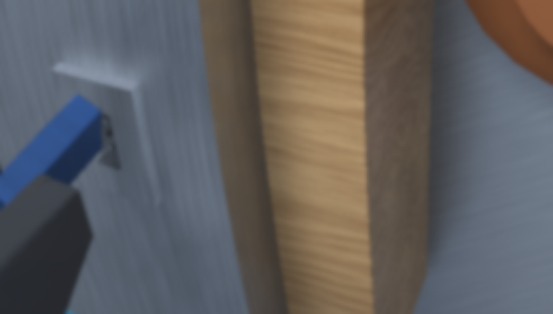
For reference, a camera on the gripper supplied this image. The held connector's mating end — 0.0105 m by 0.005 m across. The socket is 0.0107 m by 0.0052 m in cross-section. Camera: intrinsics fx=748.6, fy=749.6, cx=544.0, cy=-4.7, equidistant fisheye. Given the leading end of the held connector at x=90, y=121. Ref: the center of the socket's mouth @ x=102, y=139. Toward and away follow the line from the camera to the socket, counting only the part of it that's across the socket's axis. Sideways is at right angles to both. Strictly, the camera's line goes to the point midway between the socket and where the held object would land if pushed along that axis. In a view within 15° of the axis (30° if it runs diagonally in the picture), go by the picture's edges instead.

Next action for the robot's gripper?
Tilt the held connector's rear end 4° toward the top of the picture and 13° toward the viewer, pivoting on its tip. Turn it 23° anticlockwise, as seen from its rear end. Move the held connector 3.4 mm toward the bottom of the picture and 6.5 mm away from the viewer. Then push it straight in.
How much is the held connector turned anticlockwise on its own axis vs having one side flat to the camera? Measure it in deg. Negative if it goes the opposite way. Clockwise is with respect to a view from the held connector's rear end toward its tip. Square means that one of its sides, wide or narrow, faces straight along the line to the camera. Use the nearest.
23
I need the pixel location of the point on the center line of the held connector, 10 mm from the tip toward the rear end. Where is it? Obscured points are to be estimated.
x=49, y=166
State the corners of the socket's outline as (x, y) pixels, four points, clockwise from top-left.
x=83, y=107, x=108, y=115, x=121, y=170, x=97, y=163
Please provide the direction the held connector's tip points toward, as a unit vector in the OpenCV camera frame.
[0.27, -0.54, 0.80]
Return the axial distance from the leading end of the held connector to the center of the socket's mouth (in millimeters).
4.3
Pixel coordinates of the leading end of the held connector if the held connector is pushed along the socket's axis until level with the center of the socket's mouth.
x=106, y=106
